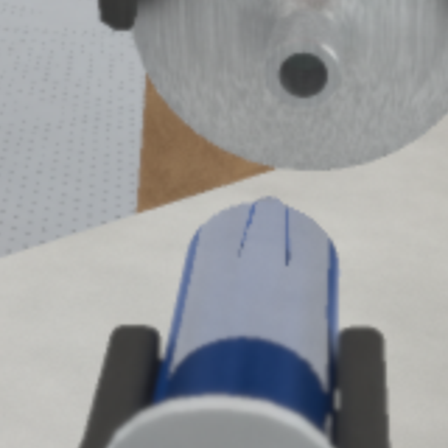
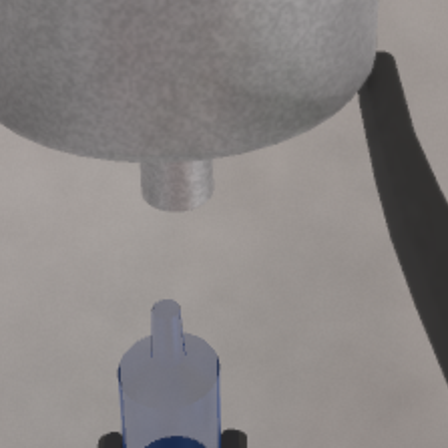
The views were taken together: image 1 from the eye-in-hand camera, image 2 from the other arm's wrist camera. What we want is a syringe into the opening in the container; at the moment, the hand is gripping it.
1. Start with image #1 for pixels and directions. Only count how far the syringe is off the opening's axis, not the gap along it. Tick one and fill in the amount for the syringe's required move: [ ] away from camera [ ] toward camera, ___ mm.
Toward camera, 7 mm
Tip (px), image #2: (166, 309)
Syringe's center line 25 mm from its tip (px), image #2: (171, 420)
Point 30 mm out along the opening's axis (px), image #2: (183, 346)
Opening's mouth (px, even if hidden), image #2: (177, 191)
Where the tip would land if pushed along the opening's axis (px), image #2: (159, 168)

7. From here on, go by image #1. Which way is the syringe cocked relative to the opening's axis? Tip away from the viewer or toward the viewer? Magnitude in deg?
0 deg
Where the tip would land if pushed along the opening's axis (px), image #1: (281, 116)
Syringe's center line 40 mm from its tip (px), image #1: (244, 418)
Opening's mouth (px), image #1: (303, 75)
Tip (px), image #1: (269, 213)
